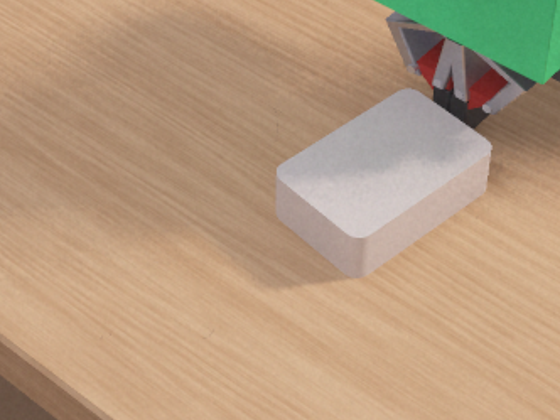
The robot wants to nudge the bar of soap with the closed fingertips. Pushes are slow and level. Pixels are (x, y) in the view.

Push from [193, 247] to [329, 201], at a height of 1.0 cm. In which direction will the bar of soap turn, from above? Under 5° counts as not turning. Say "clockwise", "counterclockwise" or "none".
none
